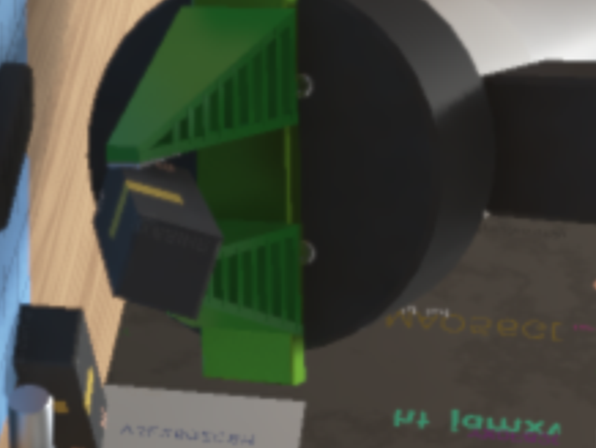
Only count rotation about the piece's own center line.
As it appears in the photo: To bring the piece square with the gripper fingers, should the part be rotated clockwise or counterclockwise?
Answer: Counterclockwise
